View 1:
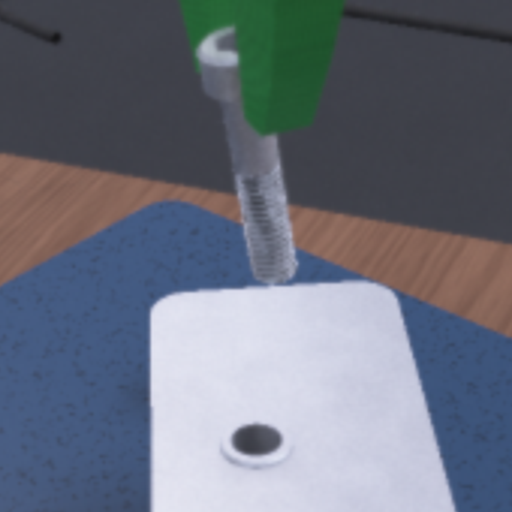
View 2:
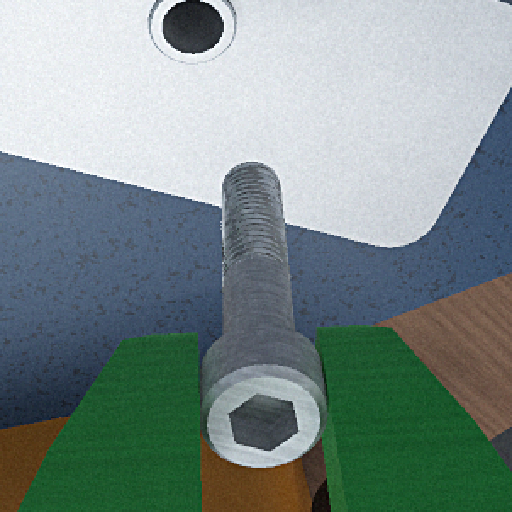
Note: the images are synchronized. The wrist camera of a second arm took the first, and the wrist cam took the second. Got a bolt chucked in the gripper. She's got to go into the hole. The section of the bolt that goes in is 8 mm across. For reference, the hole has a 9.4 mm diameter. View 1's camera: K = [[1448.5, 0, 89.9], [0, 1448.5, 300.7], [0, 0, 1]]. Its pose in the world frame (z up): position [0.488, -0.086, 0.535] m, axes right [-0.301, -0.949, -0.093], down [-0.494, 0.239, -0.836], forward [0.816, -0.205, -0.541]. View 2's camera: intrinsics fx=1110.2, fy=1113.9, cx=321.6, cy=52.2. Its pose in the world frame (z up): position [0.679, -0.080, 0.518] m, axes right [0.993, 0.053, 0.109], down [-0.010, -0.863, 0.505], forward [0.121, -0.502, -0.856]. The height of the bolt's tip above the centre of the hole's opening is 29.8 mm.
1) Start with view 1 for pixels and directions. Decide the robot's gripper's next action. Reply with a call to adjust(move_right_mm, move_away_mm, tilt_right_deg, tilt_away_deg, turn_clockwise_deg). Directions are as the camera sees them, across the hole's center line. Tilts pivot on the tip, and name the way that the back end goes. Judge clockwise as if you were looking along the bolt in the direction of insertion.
adjust(-4.3, -9.7, 7, 5, 0)
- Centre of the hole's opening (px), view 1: [256, 439]
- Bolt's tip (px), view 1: [274, 271]
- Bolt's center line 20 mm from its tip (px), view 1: [258, 176]
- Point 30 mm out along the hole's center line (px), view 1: [250, 301]
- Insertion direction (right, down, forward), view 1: [0.09, 0.84, 0.54]
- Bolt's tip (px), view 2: [251, 186]
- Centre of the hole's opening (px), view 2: [192, 27]
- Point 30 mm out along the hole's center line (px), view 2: [195, 140]
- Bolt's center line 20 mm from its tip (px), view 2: [255, 271]
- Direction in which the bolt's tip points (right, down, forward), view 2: [-0.08, -0.38, 0.92]
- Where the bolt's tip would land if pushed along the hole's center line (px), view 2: [240, 70]
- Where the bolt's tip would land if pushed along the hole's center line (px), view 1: [278, 406]
